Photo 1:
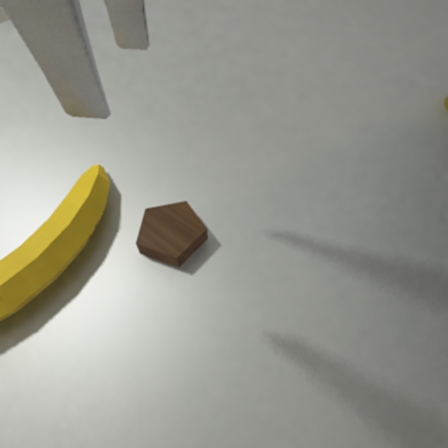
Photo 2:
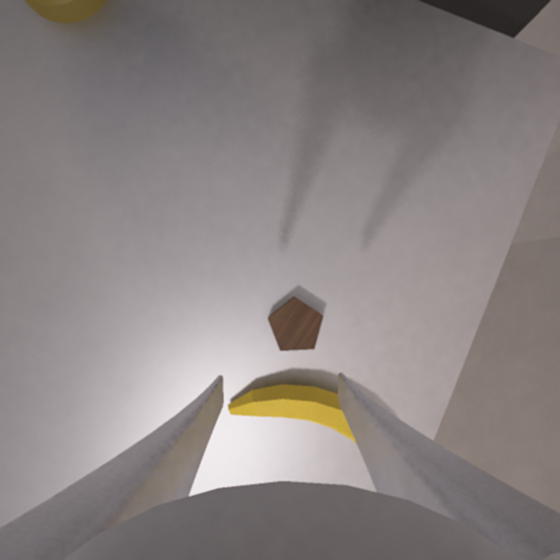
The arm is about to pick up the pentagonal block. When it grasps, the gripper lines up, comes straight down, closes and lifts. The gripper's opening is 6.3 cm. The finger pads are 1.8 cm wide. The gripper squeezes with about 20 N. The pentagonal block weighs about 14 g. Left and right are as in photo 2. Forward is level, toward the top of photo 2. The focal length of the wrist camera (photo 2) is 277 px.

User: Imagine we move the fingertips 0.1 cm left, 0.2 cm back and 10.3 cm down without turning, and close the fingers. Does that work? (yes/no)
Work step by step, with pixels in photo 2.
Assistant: Open fingertips: (244, 346) and (312, 344)
Their height above the table: 0.7 cm
Way in: a finger hits the pentagonal block at (315, 338).
Answer: no

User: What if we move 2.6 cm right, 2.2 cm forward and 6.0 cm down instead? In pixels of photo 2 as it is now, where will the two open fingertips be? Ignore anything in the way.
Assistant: (273, 329) and (355, 328)

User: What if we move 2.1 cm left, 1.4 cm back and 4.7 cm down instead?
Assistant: (207, 382) and (295, 381)

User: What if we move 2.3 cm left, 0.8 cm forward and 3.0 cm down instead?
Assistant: (198, 358) and (294, 356)

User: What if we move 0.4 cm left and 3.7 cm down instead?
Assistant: (228, 367) and (320, 365)
